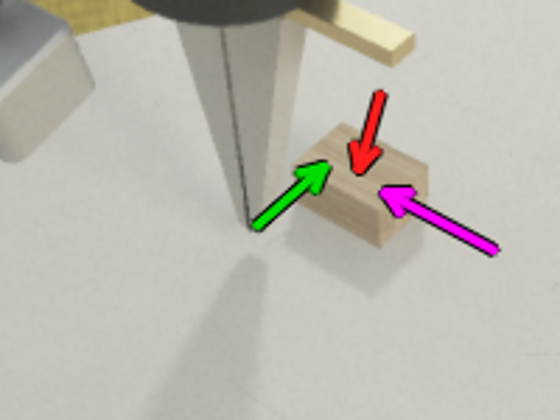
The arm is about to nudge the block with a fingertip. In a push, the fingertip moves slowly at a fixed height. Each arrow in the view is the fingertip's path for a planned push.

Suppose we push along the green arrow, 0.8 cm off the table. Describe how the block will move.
It slides, and turns clockwise by about 35° (seen from above).
